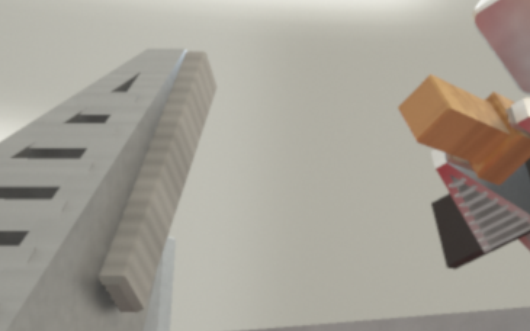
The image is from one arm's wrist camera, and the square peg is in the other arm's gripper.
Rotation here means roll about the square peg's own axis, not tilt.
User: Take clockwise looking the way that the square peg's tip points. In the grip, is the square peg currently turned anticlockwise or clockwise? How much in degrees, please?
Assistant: Clockwise, 15 degrees
